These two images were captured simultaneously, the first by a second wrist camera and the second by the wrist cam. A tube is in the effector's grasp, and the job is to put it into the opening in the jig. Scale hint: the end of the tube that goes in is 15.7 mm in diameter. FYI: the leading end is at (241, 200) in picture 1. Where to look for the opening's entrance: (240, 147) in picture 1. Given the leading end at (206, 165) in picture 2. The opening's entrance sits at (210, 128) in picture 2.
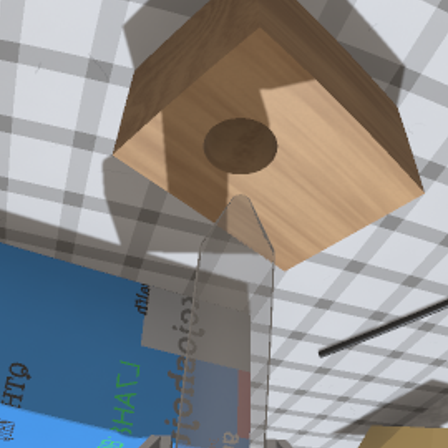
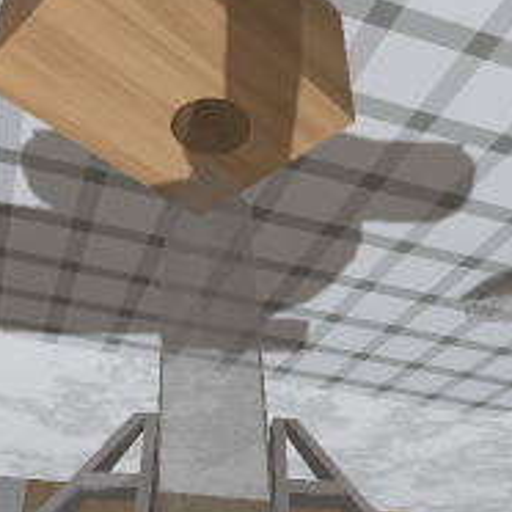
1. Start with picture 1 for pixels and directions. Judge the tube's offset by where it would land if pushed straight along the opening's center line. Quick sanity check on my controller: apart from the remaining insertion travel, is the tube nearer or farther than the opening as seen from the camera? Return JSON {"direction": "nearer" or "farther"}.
{"direction": "farther"}
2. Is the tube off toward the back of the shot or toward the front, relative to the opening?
Toward the back
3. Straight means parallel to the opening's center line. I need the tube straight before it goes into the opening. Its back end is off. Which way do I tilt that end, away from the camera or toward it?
Toward the camera.
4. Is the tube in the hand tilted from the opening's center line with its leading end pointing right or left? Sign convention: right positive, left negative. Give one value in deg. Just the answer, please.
3
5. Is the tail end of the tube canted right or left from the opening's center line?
Left
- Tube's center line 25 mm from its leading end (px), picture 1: (233, 298)
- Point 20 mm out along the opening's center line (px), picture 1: (240, 208)
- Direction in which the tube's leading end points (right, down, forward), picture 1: [0.09, -0.86, 0.51]
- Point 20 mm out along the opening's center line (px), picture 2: (207, 200)
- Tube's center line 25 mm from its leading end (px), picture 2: (209, 262)
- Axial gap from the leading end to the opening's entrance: 14.0 mm
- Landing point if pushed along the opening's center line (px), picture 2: (209, 116)
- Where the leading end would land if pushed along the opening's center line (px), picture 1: (241, 158)
